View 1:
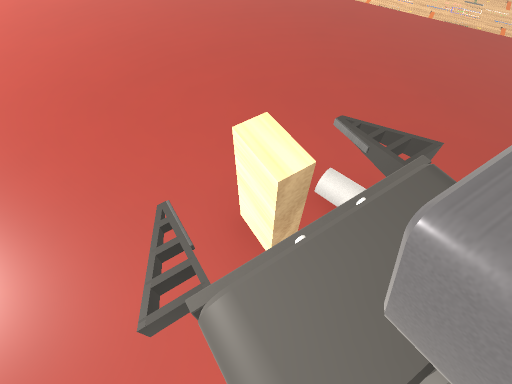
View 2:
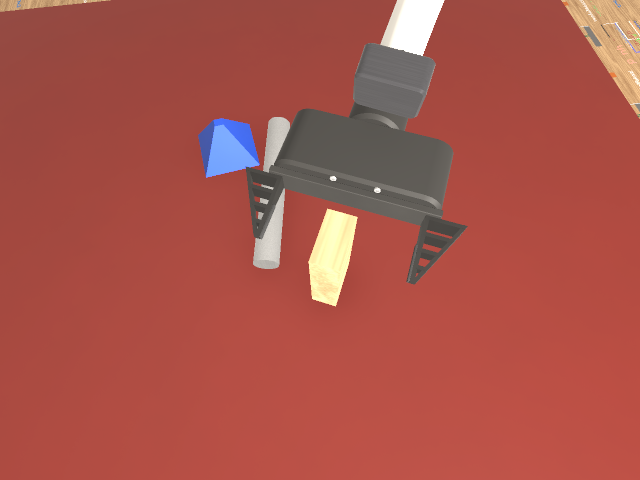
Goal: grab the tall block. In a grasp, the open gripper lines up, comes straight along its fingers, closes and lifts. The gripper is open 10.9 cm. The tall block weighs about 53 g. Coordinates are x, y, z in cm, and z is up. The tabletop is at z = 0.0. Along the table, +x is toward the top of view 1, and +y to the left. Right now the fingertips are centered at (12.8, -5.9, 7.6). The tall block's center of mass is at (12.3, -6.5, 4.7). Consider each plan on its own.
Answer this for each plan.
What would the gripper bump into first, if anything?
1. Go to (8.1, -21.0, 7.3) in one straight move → Nothing
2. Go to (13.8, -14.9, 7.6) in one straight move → The tall block
